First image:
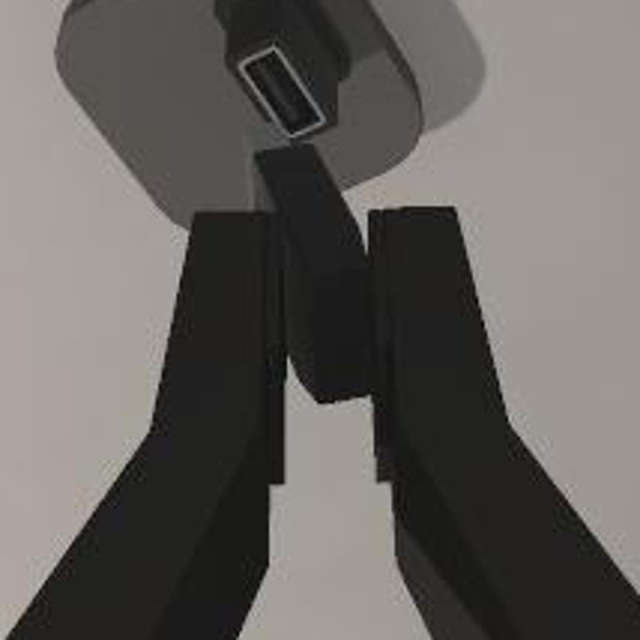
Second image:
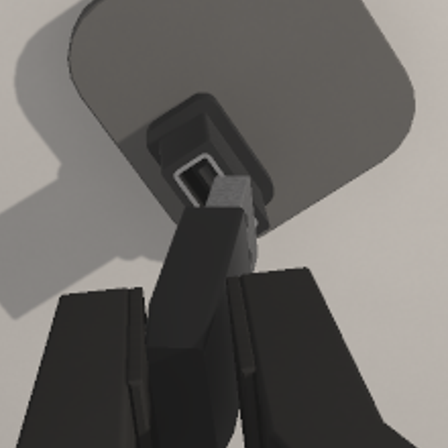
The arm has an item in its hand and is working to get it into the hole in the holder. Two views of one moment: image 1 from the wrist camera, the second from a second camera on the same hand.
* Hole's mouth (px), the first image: (282, 93)
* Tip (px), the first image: (263, 166)
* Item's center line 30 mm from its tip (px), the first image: (326, 300)
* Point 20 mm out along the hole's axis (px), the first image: (280, 190)
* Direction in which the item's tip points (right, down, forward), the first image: [-0.24, -0.38, 0.89]
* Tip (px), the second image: (236, 215)
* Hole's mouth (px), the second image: (216, 199)
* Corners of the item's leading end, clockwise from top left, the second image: (214, 175), (250, 174), (258, 255), (224, 254)
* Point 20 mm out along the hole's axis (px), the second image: (225, 260)
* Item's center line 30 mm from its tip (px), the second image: (194, 364)
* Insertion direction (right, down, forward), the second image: [-0.02, -0.37, 0.93]
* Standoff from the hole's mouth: 12.2 mm
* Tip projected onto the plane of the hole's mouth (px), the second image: (230, 181)
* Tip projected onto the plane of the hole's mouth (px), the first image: (265, 109)

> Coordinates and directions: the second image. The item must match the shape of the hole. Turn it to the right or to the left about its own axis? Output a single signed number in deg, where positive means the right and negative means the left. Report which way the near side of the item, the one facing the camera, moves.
-28

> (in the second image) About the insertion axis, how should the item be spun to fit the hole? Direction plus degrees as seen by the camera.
CCW 28°

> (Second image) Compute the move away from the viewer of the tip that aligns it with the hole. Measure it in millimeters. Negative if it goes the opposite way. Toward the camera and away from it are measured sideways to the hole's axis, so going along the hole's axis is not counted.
2.3

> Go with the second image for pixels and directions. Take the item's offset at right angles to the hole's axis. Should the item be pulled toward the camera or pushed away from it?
pushed

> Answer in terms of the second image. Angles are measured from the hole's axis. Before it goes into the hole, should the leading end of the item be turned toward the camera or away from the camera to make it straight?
away

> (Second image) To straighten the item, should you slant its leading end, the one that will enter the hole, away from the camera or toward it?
away

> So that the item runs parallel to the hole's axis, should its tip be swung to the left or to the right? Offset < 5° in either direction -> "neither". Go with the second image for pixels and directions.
Left

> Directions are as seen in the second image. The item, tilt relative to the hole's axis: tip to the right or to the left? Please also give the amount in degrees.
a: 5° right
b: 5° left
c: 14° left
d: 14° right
d

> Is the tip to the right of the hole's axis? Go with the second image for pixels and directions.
Yes

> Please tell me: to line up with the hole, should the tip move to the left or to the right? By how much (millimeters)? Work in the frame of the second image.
Left, 2.4 mm
